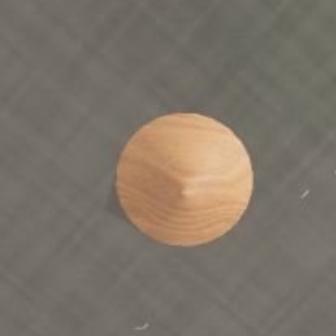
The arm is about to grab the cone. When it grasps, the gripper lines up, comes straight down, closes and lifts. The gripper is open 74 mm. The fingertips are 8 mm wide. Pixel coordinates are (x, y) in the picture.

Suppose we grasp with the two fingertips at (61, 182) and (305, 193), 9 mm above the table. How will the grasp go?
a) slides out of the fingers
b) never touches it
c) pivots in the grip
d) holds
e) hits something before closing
a
